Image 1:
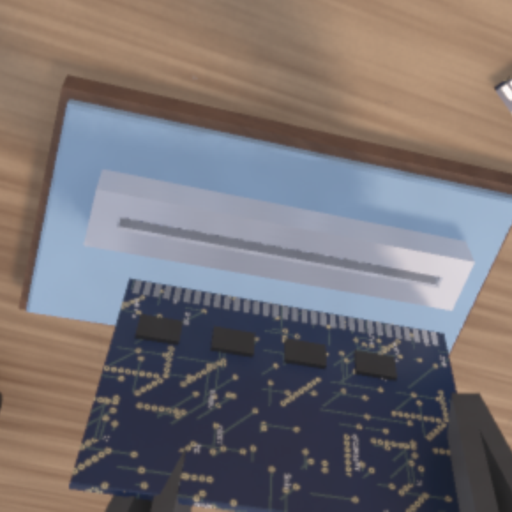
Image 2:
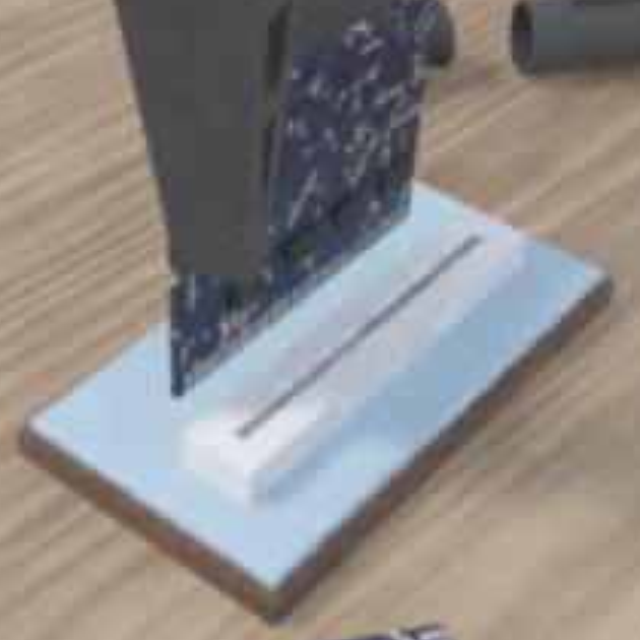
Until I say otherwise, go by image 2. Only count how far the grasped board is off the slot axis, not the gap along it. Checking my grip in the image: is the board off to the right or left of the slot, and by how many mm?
Left, 11.8 mm

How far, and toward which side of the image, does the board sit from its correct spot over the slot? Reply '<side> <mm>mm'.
left 11.8mm

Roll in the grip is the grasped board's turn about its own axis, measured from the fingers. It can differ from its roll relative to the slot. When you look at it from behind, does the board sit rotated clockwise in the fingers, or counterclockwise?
clockwise

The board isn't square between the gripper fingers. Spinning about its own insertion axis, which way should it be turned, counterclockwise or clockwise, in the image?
counterclockwise

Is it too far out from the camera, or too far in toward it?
Too far out from the camera, 3.3 mm.

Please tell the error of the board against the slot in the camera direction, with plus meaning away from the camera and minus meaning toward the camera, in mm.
+3.3 mm

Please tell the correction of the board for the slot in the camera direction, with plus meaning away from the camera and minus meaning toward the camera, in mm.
-3.3 mm

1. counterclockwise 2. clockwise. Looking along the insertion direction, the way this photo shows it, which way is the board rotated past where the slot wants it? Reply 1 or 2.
1

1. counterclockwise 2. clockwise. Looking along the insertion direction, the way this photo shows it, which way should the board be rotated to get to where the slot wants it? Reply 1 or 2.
2

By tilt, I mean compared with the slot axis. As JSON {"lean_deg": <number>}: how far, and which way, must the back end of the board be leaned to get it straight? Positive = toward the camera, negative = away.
{"lean_deg": 4.2}

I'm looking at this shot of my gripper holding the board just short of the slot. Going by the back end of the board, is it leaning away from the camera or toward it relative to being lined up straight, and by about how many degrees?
Away from the camera, 4.2°

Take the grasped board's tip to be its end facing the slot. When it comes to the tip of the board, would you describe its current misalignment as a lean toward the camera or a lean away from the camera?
Toward
